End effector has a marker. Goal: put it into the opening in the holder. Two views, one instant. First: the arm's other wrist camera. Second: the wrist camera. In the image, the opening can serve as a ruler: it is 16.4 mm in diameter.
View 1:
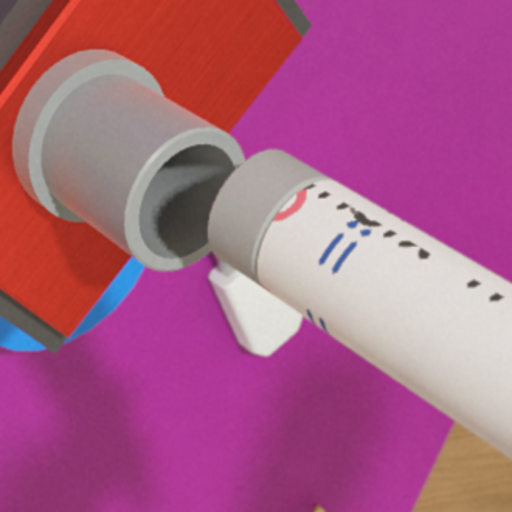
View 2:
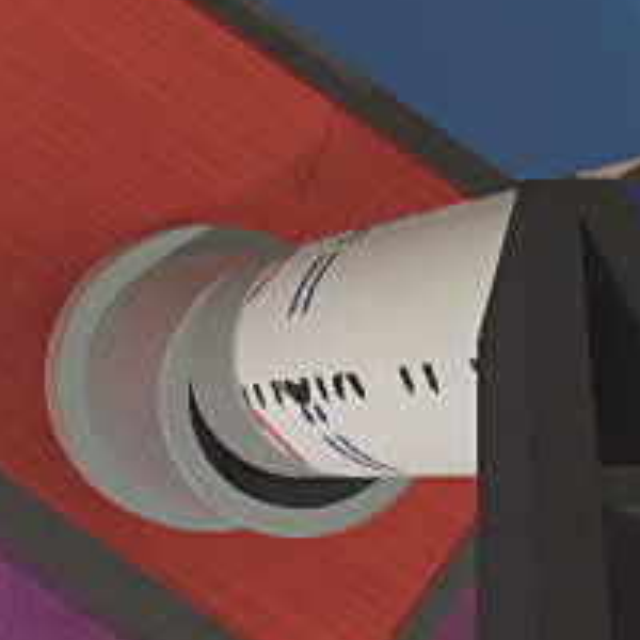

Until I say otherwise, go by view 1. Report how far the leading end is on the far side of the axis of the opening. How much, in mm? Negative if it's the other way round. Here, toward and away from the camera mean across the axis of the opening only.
1.1
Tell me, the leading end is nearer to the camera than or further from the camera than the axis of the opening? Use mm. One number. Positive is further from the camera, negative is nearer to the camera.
1.1
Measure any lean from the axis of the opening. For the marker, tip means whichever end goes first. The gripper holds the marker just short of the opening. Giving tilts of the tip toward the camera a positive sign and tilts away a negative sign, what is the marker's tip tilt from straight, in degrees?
+6°
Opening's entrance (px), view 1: (188, 202)
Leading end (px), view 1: (248, 203)
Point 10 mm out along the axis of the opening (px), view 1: (233, 232)
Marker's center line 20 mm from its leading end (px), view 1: (359, 274)
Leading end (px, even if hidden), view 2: (296, 362)
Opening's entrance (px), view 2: (302, 395)
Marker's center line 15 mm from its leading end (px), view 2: (385, 351)
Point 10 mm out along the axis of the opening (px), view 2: (350, 404)
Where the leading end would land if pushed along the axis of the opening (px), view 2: (259, 357)
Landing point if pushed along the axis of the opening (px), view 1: (209, 179)
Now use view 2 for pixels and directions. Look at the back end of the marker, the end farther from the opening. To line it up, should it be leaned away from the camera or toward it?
Toward it
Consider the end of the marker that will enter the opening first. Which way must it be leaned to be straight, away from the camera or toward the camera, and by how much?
Away from the camera, 2°
